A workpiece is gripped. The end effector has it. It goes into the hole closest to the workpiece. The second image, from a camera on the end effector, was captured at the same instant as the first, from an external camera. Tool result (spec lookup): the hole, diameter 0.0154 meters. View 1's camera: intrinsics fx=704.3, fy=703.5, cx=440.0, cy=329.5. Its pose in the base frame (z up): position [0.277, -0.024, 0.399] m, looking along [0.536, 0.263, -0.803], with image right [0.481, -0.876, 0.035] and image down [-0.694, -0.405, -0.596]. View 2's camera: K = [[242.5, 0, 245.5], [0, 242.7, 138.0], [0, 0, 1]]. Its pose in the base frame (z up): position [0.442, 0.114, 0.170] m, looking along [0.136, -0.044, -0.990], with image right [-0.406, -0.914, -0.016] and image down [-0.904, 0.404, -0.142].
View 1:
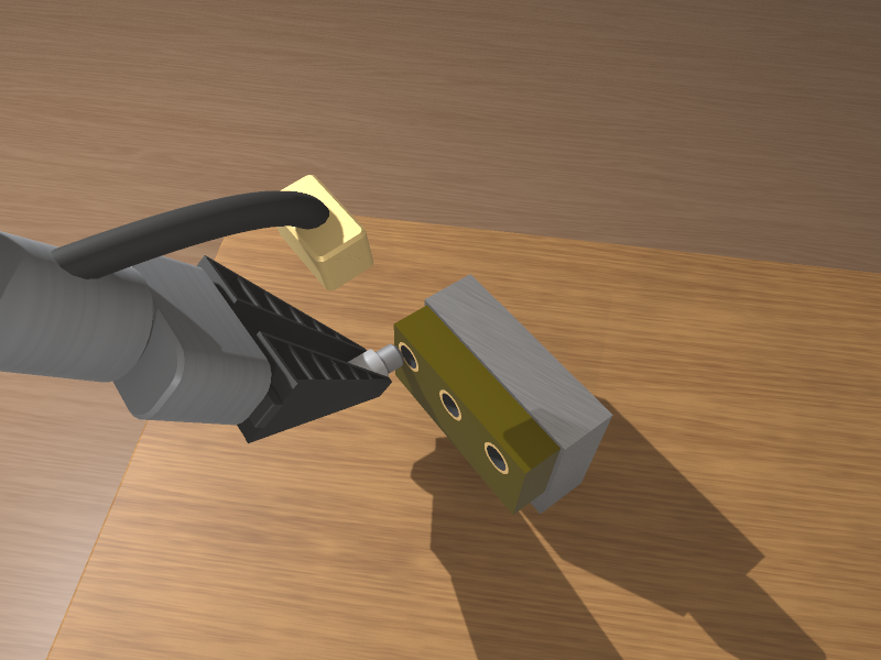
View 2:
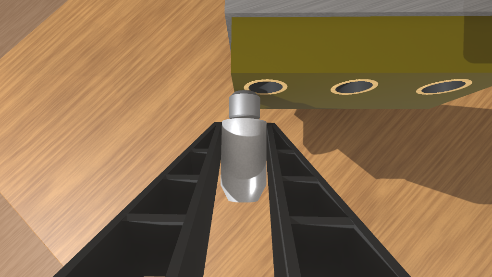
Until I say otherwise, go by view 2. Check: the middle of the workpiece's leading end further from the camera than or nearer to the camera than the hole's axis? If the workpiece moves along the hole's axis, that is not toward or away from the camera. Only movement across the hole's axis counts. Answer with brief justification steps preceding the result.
View 2: tip at (244, 93), hole at (265, 87)
View 1: tip at (398, 353), hole at (408, 357)
Let g be the gap along the axis, d the offset away from view 2's camera, and s the offset to the right in view 2
s ≈ -9.7 mm
In view 2 it looks 2.5 mm out along the axis: 0.94 g + 0.34 d + 0.02 s = 2.5
In view 1 it looks -4.9 mm across the axis (down is positive): 0.51 d + 0.86 s = -4.9
Solving: g = 0.4 mm, d = 6.7 mm
Answer: Further
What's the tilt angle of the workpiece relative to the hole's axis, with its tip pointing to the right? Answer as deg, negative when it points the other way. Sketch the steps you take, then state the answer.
Tip at (244, 93)
30 mm back along its center line: (243, 156)
If it were straight, that would be at (244, 156)
The difference has a component of 0.7 px to the left
At about 2.16 px/mm, that's 0.7 / 2.16 = 0.3 mm
Its rear end leans asin(0.3 / 30) = 1° that way, so its tip points to the right
Answer: 1
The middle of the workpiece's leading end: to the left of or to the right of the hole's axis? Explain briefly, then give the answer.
Tip at (244, 93), hole at (265, 87)
Gap along the axis ≈ 0.3 mm
Pushed straight in, it lands at (244, 92)
Its miss has a component of 20.8 px to the left
Scale that way ≈ 2.15 px/mm
Offset = 20.8 / 2.15 = 9.7 mm
Answer: Left
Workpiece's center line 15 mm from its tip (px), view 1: (377, 365)
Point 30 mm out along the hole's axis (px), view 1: (364, 382)
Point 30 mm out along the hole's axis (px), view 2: (266, 154)
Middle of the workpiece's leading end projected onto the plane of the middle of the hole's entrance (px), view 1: (399, 352)
